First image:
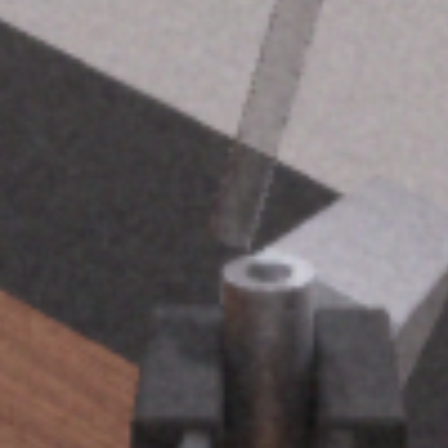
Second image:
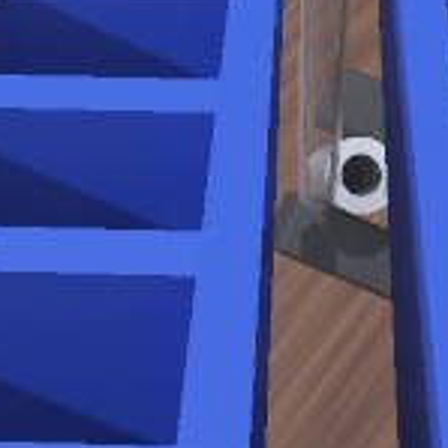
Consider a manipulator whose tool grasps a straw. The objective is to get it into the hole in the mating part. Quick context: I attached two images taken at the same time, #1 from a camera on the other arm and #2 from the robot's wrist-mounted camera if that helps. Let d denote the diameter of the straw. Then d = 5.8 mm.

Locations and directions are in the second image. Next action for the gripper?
Swing the straw's tail end 4 deg right and 20 deg down in the image, pivoting on its leading end. Move the straw 6.9 mm right and 2.7 mm up in the image. Then push it straight in.
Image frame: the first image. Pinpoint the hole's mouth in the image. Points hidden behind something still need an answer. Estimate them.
(268, 271)
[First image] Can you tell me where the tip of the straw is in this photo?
(228, 240)
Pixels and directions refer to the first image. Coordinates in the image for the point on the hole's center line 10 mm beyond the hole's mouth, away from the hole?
(268, 195)
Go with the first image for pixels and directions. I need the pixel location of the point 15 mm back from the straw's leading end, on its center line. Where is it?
(261, 128)
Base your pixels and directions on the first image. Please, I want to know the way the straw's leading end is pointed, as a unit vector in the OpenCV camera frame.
[-0.28, 0.95, 0.10]
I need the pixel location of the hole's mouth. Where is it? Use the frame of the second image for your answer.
(361, 175)
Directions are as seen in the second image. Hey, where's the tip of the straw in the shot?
(318, 193)
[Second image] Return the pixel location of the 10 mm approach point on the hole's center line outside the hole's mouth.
(369, 174)
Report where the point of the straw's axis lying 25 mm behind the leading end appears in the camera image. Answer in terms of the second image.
(320, 132)
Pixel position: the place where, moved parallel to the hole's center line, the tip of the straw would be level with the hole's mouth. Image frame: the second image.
(316, 193)
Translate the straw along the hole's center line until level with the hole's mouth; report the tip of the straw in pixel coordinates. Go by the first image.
(228, 254)
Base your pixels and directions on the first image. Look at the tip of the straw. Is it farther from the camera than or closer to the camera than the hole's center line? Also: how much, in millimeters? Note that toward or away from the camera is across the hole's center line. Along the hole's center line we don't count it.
5.5 mm farther
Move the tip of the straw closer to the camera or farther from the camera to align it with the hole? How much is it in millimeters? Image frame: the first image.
5.5 mm closer
